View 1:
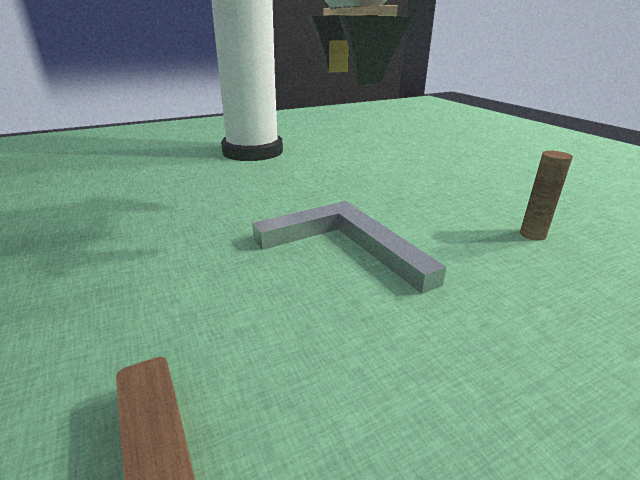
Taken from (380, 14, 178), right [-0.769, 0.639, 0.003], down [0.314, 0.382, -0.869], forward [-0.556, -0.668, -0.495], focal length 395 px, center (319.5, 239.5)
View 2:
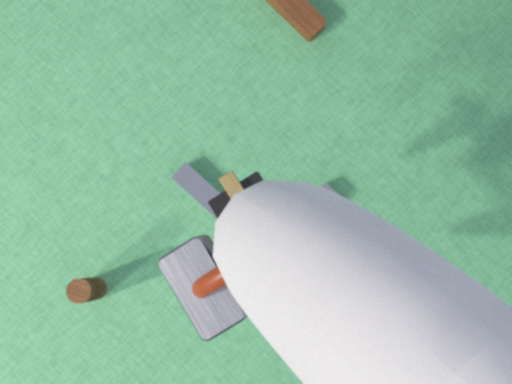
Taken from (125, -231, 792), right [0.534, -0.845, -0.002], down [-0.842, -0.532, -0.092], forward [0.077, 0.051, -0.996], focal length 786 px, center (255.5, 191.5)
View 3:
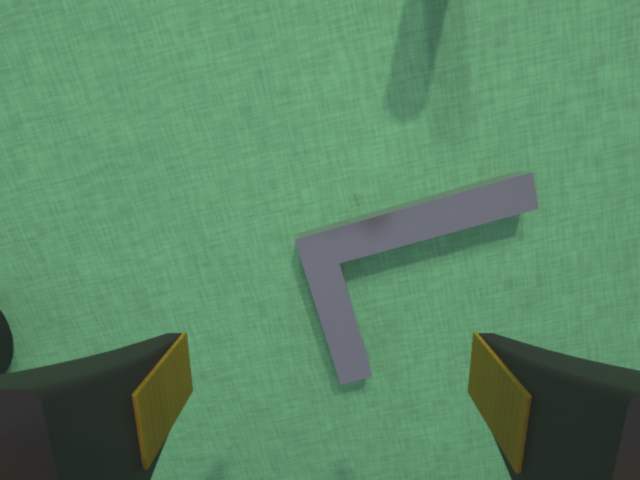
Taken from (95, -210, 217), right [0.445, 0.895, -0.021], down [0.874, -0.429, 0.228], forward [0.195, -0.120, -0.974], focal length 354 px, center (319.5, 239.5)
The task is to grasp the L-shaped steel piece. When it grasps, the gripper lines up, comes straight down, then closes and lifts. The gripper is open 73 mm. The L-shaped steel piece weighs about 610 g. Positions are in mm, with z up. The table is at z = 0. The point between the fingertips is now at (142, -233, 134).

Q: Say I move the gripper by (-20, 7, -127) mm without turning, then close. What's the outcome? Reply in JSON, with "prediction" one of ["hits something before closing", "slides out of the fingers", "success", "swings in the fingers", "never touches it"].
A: {"prediction": "hits something before closing"}
